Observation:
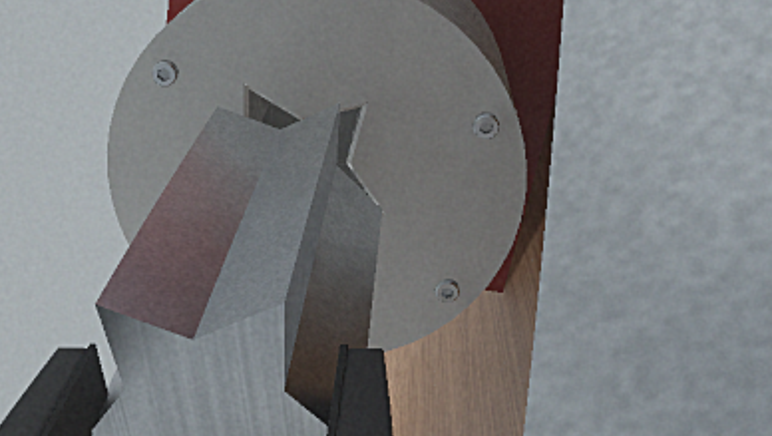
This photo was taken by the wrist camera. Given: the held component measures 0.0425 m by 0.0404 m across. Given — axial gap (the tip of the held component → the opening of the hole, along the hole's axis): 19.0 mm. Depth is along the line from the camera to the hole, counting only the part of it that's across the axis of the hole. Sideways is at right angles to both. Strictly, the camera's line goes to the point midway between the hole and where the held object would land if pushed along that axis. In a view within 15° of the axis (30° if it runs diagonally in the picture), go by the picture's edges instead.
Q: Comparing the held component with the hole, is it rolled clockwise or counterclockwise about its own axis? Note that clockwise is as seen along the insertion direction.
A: Counterclockwise

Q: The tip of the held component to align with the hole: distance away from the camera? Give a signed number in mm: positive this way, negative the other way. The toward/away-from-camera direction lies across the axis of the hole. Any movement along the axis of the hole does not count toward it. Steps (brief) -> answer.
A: Leading end at (284, 182), hole at (294, 171)
Gap along the axis ≈ 19.0 mm
Pushed straight in, it lands at (296, 149)
Its miss has a component of 20.5 px towards the camera
Scale that way ≈ 3.82 px/mm
Offset = 20.5 / 3.82 = 5.4 mm
So: 5.4

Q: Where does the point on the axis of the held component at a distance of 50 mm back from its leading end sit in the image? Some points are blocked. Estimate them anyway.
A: (242, 302)

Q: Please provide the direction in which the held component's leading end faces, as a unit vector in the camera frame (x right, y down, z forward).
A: [0.00, -0.53, 0.85]

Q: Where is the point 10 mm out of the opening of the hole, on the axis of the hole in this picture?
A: (288, 188)

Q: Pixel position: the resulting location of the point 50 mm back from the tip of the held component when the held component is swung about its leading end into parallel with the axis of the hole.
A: (242, 302)
